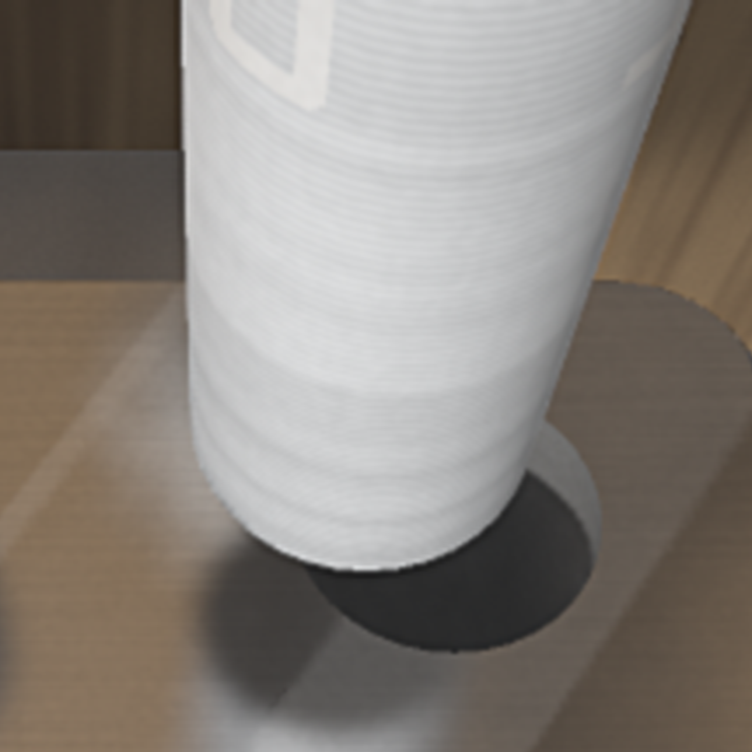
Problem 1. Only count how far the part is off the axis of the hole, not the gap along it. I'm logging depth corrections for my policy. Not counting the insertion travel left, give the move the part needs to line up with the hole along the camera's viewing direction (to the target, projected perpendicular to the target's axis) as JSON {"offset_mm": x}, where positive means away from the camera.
{"offset_mm": 2.5}
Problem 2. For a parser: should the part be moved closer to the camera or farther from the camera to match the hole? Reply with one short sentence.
It should be moved farther from the camera.
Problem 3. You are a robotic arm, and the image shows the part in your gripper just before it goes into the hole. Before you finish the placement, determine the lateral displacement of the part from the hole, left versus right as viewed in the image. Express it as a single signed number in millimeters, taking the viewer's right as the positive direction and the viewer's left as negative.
-6.6 mm
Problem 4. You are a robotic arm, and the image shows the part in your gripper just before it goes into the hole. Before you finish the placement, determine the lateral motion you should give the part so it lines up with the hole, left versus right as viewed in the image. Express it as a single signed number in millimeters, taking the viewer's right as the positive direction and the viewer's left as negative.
+6.6 mm
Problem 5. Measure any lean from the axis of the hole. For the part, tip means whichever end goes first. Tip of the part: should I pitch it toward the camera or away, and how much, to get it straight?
Toward, 3°
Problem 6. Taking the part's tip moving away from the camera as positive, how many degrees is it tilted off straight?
3°
